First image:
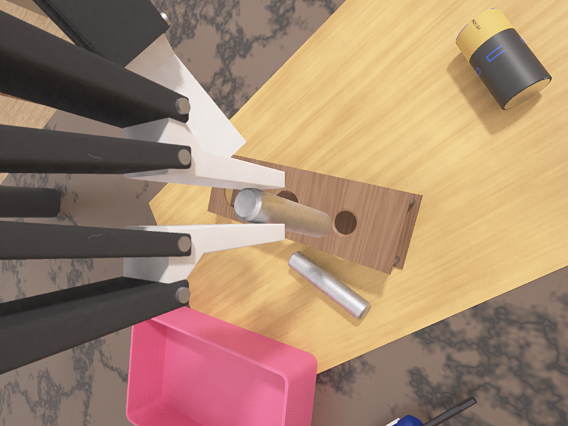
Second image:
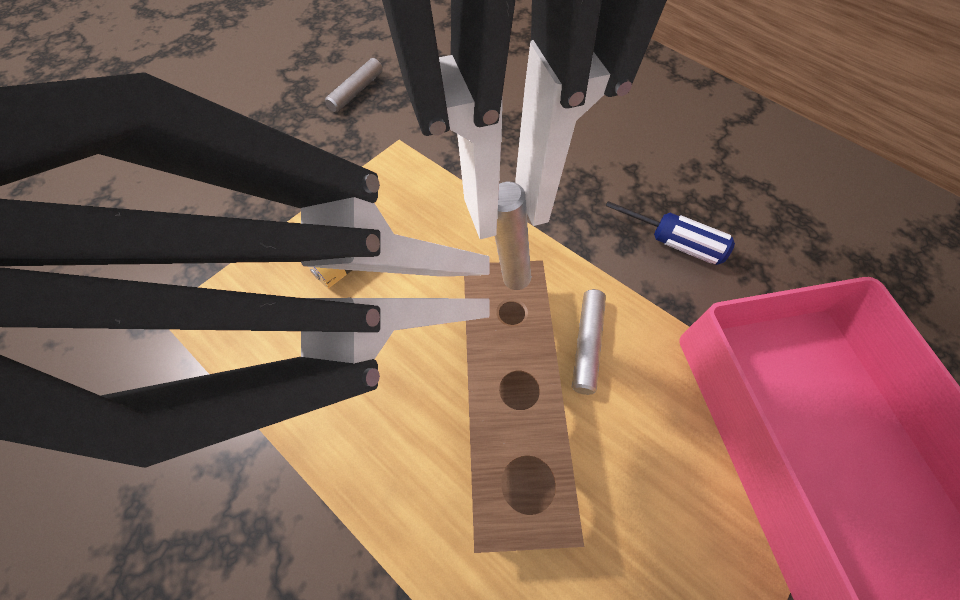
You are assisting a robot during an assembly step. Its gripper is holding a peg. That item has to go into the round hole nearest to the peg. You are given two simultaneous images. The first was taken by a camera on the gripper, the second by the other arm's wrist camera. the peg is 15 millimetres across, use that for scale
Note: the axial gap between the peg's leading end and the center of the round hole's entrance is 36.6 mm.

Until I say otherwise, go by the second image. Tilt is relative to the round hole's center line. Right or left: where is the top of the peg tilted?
left

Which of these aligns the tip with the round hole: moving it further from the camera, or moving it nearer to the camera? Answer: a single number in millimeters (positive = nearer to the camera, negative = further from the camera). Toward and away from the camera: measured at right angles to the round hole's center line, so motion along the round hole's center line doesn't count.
1.3

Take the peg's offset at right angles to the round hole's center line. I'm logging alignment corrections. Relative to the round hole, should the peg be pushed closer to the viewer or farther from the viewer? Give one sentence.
It should be pushed closer to the viewer.

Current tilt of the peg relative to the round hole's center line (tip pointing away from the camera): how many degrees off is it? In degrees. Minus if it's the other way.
4

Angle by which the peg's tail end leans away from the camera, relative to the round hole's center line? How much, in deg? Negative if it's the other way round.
-4
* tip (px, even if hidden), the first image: (320, 224)
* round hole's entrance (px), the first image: (344, 222)
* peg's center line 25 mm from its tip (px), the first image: (298, 218)
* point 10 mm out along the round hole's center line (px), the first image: (338, 222)
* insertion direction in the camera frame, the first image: [0.56, 0.00, 0.83]
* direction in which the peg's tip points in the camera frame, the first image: [0.56, 0.15, 0.81]
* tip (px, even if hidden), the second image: (517, 278)
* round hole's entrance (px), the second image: (512, 312)
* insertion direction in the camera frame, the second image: [0.00, 0.48, 0.88]
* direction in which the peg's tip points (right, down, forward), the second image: [0.14, 0.43, 0.89]
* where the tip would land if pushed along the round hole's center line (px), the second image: (512, 310)
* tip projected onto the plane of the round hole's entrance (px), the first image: (346, 223)
